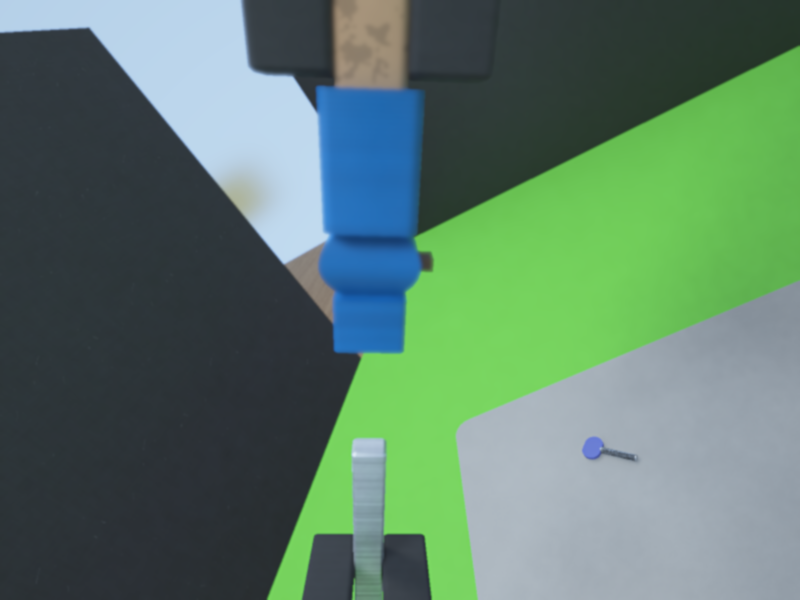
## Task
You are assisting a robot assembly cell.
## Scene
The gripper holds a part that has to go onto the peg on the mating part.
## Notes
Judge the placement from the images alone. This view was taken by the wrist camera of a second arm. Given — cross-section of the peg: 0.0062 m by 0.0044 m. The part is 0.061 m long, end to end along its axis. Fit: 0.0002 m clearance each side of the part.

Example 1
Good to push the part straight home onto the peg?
Yes. It's lined up and straight, so slide it straight on.

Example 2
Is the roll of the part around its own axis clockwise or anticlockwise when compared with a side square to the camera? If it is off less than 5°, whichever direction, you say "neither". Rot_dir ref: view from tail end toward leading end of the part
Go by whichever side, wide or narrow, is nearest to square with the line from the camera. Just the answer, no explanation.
neither
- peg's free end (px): (369, 445)
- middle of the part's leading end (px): (370, 339)
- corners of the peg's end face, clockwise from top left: (355, 438), (383, 438), (383, 452), (354, 452)
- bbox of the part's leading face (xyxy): [334, 325, 404, 354]
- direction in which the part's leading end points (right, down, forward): [-0.03, 0.90, 0.44]

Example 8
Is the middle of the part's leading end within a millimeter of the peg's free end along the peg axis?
no
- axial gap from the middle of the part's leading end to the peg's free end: 22 mm
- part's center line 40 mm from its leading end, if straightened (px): (372, 37)
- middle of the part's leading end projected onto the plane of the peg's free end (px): (369, 445)
